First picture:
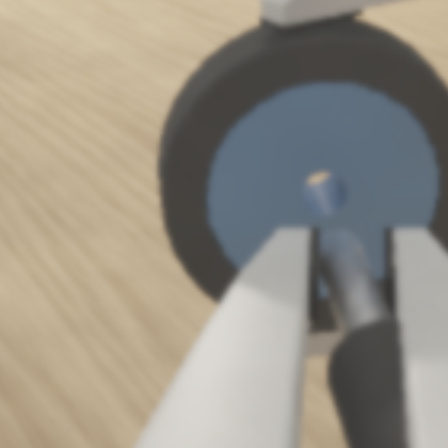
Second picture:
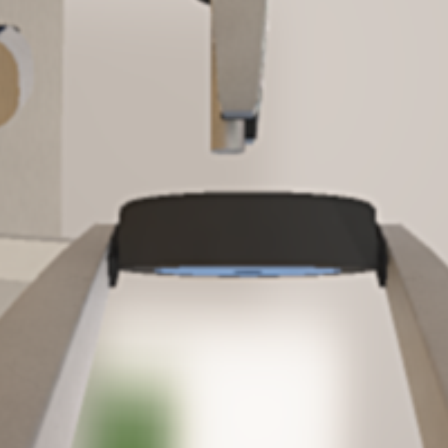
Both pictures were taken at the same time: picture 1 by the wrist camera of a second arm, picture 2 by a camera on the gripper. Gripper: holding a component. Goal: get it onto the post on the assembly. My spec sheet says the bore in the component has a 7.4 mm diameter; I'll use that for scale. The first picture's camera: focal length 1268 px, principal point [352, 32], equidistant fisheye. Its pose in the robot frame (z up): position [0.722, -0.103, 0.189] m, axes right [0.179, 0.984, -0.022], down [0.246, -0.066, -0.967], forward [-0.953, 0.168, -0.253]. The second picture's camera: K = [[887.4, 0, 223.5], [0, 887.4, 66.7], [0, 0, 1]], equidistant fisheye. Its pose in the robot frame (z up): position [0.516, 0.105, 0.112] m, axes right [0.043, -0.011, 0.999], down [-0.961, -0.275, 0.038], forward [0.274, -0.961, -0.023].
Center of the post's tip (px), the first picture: [337, 250]
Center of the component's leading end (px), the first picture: [324, 194]
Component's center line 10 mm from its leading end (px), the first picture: [314, 170]
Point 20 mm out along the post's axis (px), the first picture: [316, 197]
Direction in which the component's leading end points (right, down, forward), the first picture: [0.18, 0.28, -0.94]
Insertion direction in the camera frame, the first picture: [0.18, 0.28, -0.94]
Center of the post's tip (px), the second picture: [227, 151]
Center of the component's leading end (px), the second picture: [247, 208]
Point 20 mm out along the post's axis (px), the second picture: [227, 248]
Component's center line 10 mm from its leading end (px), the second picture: [247, 257]
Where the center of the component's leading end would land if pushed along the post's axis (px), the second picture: [247, 151]
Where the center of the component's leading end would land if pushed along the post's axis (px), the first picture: [337, 225]
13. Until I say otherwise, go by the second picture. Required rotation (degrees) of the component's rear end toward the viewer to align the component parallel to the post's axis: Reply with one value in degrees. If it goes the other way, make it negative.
0
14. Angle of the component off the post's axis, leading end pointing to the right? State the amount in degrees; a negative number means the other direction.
0
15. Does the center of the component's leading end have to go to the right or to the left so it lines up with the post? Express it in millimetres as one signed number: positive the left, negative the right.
4.2
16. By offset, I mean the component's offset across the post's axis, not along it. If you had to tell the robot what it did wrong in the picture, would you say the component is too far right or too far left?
I'd say it's too far right.
